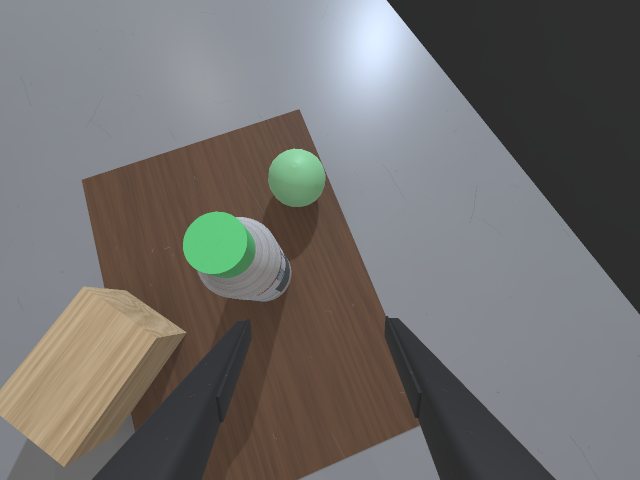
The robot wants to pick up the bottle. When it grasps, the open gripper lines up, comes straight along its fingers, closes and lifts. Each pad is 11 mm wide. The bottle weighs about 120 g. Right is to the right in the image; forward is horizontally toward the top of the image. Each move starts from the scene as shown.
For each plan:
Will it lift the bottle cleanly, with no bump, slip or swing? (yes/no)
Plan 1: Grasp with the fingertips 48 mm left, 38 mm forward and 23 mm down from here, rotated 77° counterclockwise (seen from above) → yes
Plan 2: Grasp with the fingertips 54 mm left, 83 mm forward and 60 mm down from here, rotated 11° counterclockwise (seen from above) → yes
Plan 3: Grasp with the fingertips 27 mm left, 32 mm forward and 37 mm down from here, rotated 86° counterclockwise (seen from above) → no
